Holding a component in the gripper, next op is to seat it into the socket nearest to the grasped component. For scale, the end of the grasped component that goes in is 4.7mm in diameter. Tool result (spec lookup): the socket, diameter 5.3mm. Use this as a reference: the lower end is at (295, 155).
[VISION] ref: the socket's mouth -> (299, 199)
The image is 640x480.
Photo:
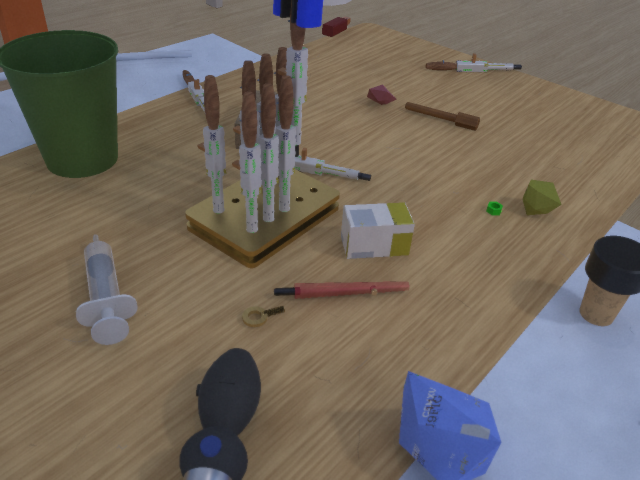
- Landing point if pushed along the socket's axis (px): (293, 201)
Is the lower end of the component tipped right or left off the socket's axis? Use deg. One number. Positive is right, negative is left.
0
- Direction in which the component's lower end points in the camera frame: [-0.04, 0.78, 0.62]
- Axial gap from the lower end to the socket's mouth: 35.0 mm
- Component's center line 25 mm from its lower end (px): (295, 118)
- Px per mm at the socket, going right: 1.5
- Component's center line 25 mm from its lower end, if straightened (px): (296, 118)
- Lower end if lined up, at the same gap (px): (300, 152)
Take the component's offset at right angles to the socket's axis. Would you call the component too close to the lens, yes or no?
Yes
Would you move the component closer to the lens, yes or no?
No
